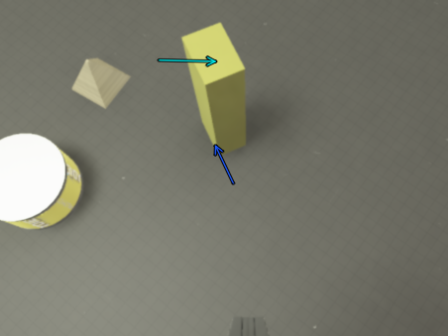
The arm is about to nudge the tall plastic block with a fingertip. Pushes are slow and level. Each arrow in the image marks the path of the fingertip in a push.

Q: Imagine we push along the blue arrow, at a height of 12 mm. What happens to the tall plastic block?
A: It slides, and turns clockwise by about 20° (seen from above).
